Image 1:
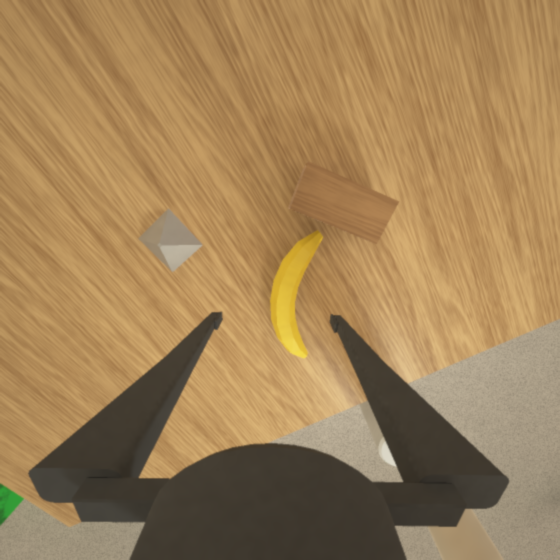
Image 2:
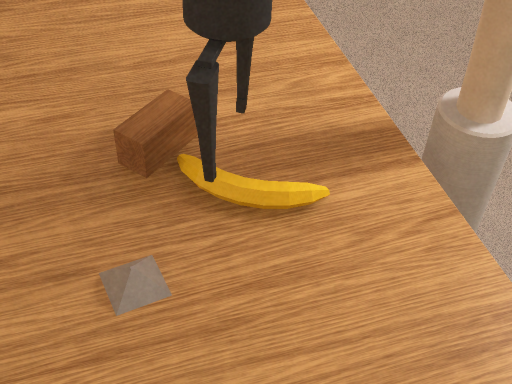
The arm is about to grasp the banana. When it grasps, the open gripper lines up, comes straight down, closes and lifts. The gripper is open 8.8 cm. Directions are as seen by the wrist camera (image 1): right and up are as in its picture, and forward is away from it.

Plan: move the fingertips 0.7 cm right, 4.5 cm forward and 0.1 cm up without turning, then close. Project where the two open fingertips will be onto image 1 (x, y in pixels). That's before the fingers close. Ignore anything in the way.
(241, 307) and (326, 309)

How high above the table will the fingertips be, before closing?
3.1 cm

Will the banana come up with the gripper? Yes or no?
No

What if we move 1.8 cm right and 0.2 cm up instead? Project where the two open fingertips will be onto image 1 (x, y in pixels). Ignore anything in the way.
(244, 312) and (351, 315)

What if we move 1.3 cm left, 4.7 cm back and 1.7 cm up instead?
(180, 300) and (326, 304)

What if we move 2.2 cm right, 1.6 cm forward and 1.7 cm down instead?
(252, 331) and (349, 333)
